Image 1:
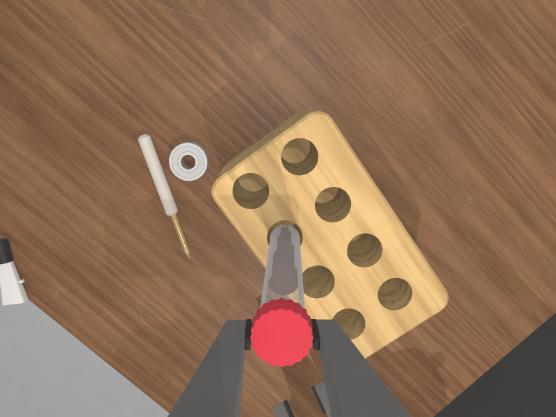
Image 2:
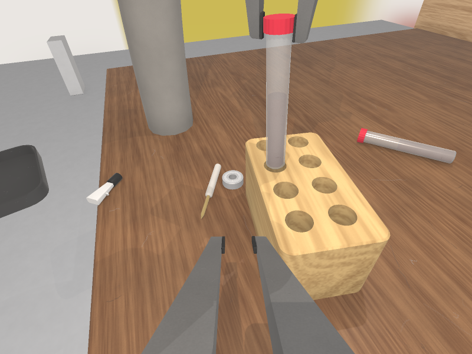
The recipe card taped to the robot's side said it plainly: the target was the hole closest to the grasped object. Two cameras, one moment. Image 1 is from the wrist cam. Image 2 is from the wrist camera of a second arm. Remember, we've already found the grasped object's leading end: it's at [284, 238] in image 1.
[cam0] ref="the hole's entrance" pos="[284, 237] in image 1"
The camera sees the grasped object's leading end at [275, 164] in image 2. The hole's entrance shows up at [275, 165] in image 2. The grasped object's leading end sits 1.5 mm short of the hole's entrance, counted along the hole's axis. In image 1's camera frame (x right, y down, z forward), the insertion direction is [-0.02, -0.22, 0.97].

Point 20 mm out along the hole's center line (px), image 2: [276, 147]
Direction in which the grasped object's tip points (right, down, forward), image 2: [0.07, 0.78, 0.63]
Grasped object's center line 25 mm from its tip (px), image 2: [275, 140]
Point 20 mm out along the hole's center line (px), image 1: [286, 248]
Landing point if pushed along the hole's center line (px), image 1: [284, 237]
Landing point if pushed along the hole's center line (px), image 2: [275, 165]
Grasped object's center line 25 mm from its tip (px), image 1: [284, 251]
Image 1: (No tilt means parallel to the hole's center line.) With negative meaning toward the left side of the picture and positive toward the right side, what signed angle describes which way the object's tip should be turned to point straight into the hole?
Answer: -2.6°
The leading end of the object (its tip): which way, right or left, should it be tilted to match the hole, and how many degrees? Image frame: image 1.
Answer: Left, 2.6°
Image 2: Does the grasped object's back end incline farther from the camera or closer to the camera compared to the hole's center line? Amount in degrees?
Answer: 0.9° farther
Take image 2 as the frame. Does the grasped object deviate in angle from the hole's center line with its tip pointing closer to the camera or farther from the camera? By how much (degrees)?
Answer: 0.9° closer
